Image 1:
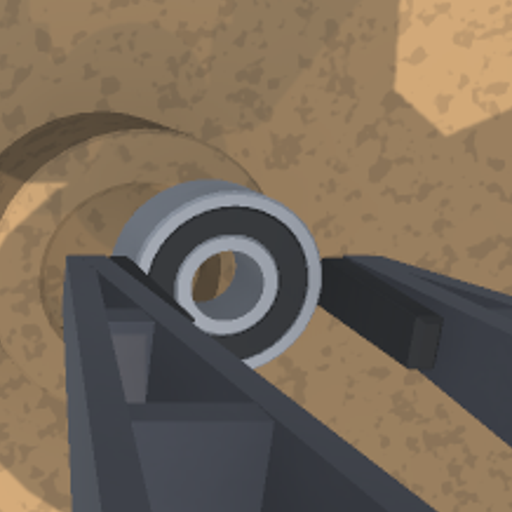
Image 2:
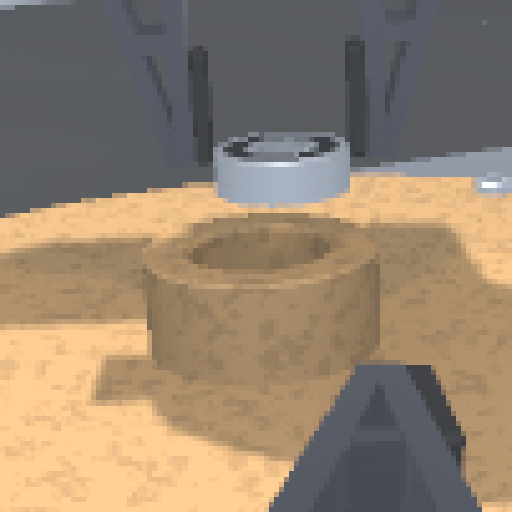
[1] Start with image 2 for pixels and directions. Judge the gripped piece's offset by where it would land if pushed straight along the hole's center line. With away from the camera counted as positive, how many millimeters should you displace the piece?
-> -2.8 mm

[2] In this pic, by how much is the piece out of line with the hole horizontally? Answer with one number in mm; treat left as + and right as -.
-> -3.5 mm

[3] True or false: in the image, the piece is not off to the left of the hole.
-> True
